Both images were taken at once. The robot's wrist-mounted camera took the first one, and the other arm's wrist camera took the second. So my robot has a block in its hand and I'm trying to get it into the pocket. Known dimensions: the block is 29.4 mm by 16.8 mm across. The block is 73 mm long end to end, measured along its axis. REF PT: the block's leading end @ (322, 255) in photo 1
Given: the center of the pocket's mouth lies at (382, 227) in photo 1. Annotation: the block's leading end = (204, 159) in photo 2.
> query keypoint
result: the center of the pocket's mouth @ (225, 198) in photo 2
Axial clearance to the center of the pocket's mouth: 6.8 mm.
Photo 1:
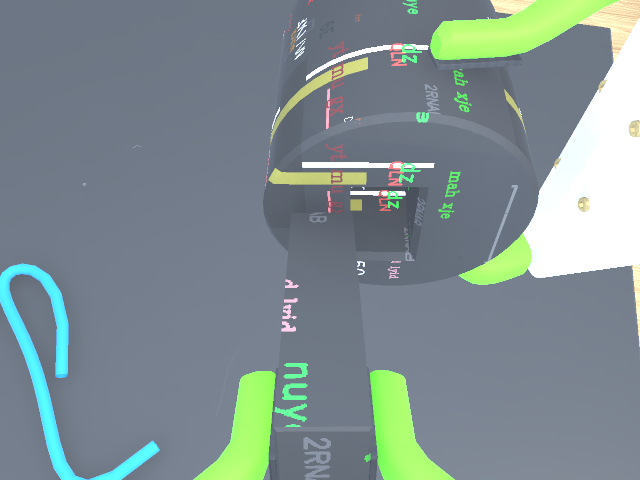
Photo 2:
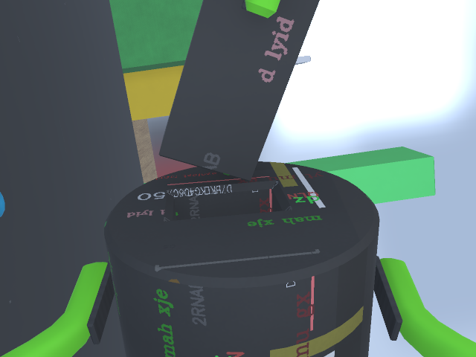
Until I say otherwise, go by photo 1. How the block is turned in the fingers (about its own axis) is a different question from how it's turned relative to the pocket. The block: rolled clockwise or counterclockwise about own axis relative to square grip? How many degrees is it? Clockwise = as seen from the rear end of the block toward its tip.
0 degrees
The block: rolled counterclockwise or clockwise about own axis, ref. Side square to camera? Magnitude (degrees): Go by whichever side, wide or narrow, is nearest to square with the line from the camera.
0 degrees
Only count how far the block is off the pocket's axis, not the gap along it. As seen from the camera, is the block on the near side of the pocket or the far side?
far
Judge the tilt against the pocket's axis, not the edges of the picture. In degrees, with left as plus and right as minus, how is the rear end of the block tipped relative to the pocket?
-3°
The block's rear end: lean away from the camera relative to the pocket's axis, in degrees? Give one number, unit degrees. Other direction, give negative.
-21
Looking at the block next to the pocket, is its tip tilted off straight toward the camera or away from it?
Its tip is tilted off away from the camera.
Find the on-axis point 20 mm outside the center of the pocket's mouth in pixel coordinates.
(384, 286)
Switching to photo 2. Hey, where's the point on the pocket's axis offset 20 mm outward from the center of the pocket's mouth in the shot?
(221, 133)
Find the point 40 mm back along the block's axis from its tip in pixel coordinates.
(245, 37)
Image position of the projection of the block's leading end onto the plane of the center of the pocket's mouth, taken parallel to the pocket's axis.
(206, 179)
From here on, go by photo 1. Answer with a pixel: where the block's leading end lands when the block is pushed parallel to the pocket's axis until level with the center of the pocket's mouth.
(322, 236)
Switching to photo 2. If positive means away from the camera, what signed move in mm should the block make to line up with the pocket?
-17.1 mm
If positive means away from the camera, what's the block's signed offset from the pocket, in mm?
+17.1 mm
